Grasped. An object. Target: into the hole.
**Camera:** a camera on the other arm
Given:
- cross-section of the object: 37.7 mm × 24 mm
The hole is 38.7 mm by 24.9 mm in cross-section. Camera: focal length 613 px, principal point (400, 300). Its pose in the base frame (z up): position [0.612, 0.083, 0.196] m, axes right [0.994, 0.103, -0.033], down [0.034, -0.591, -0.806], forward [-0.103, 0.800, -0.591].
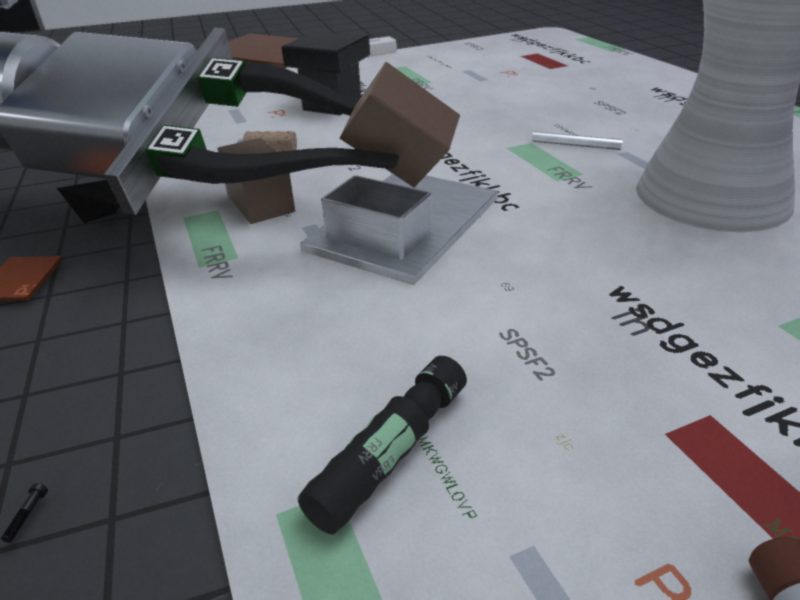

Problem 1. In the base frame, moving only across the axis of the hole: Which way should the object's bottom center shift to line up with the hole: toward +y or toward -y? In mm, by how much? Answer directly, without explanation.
-y, 8.2 mm

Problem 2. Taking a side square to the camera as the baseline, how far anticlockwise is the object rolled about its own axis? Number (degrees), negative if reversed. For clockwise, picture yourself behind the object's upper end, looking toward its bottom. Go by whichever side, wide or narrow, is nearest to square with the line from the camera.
10

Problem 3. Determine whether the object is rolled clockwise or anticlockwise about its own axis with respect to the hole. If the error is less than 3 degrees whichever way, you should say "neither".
anticlockwise

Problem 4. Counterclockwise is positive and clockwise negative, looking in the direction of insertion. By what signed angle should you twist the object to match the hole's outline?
-20°

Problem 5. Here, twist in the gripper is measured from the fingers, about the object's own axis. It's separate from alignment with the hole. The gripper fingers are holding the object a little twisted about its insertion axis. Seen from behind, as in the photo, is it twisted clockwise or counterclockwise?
Clockwise

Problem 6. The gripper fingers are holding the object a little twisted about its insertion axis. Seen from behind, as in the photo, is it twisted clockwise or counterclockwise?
Clockwise

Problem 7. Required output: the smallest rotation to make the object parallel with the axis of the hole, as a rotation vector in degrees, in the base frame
[-18, -35, 0]

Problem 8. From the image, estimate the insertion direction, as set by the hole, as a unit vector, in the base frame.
[0.00, 0.00, -1.00]

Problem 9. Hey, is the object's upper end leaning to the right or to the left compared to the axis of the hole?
right

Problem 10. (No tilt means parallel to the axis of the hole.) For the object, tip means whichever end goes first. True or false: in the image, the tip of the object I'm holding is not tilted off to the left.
False

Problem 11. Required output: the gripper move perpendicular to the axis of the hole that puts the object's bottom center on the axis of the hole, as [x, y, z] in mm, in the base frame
[-3.4, -8.2, 0.0]

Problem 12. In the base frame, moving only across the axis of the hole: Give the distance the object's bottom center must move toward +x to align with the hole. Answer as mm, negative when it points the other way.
-3.4

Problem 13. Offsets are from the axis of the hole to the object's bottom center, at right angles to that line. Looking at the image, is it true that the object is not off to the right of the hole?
No

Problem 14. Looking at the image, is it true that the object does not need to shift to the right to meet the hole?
Yes

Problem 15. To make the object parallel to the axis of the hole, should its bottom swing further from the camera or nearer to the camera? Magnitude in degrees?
nearer, 26 degrees

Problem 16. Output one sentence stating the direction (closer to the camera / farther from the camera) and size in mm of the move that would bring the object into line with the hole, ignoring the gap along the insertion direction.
Move it 7.6 mm closer to the camera.

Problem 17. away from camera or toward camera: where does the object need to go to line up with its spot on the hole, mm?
toward camera, 7.6 mm
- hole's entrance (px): (376, 195)
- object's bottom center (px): (383, 147)
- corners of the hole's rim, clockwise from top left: (323, 198), (355, 176), (428, 192), (399, 217)
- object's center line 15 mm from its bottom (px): (401, 125)
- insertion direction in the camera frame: [0.03, 0.81, 0.59]
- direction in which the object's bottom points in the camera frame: [-0.51, 0.43, 0.75]
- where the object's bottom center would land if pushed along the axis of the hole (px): (386, 187)
